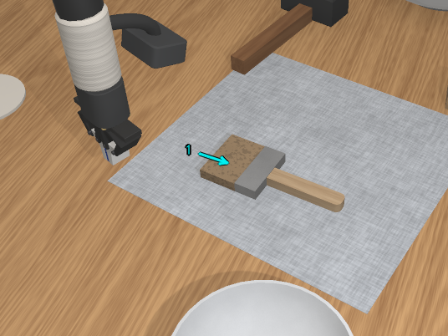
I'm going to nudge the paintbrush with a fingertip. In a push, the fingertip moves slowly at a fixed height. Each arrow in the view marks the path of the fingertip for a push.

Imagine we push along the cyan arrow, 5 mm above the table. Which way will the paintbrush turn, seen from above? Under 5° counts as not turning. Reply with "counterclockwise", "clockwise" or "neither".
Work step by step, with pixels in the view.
The push goes from [199, 153] to [226, 162].
In the view, it goes mostly right.
The center of mass is at [262, 172].
The push's line passes through the center of mass.
Pushing right, through the center of mass, slides it with almost no turn.
Answer: neither
